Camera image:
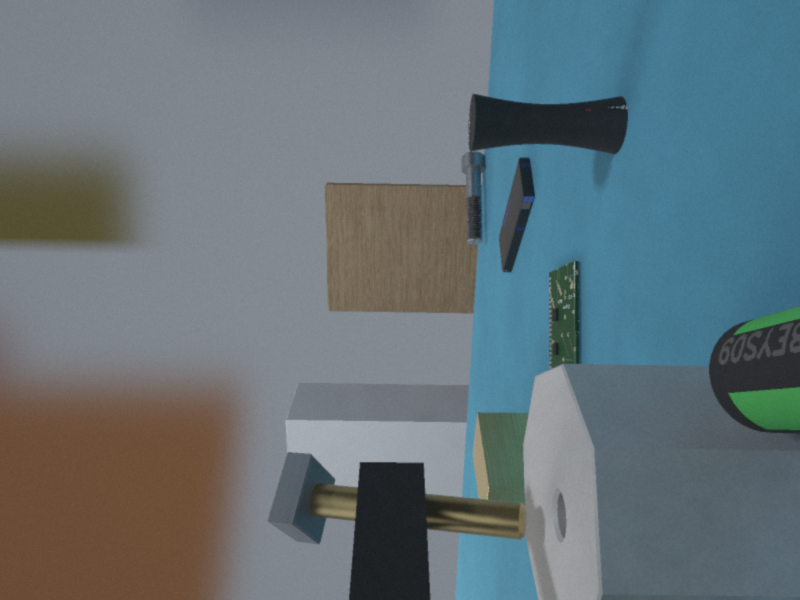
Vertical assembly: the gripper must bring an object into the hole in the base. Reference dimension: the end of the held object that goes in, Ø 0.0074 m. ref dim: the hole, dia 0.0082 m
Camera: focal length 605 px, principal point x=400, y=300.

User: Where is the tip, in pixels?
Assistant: x=524, y=521

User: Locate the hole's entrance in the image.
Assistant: x=559, y=515

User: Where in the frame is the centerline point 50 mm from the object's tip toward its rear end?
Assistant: x=308, y=499

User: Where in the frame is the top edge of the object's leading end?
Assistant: x=525, y=507

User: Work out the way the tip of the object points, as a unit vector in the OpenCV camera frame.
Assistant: [0.95, -0.01, -0.31]

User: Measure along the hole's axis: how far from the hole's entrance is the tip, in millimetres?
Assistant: 4 mm

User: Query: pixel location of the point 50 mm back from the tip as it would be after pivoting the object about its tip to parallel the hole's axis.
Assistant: x=284, y=518

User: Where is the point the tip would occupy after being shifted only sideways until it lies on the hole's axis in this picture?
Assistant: x=538, y=514

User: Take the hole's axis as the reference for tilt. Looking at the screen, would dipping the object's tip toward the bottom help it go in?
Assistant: No

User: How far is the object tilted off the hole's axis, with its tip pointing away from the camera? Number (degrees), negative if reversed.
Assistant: -18.2

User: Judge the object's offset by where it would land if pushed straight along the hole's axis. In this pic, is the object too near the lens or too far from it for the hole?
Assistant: Too far
